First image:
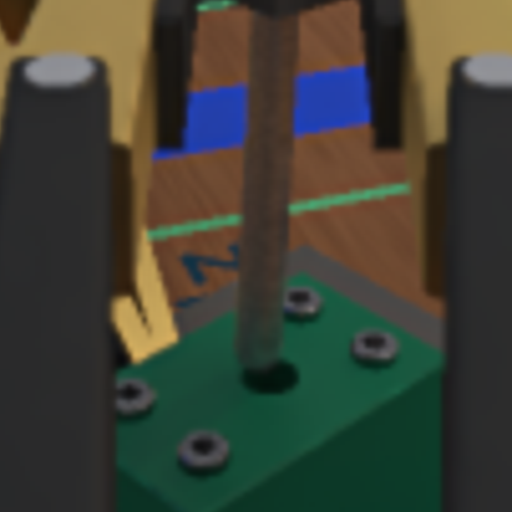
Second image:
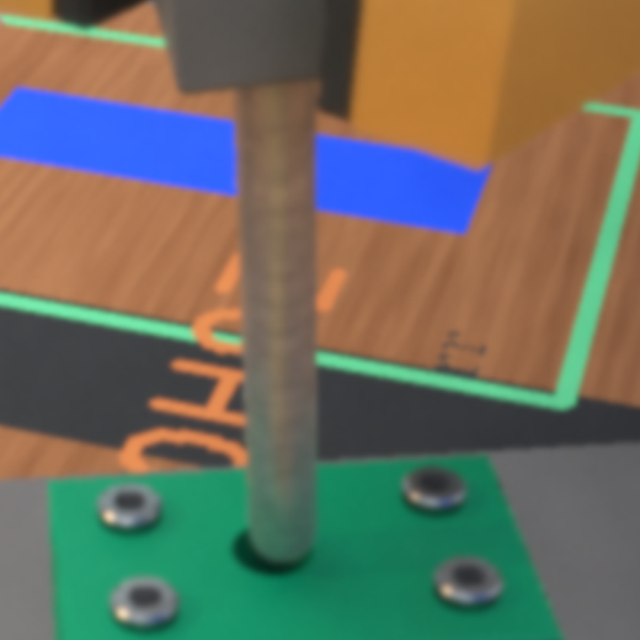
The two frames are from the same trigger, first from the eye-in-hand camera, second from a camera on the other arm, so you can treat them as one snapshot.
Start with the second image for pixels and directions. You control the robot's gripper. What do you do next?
Tilt the grasped peg's rear end 4 degrees right, pivoting on its leading end. Shift the grasped peg 1 mm left and 1 mm away from the camera. Then guide it straight in.
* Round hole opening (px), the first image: (269, 376)
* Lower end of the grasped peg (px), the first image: (257, 368)
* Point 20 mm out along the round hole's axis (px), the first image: (269, 175)
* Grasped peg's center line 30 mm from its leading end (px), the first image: (273, 56)
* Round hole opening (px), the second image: (272, 549)
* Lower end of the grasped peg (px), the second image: (283, 553)
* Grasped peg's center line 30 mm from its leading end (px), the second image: (275, 144)
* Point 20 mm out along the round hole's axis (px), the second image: (291, 294)
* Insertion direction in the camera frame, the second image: [-0.01, 0.70, 0.71]
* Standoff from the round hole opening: 1 mm
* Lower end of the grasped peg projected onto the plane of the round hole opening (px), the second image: (282, 559)
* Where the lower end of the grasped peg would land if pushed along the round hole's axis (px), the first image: (257, 373)
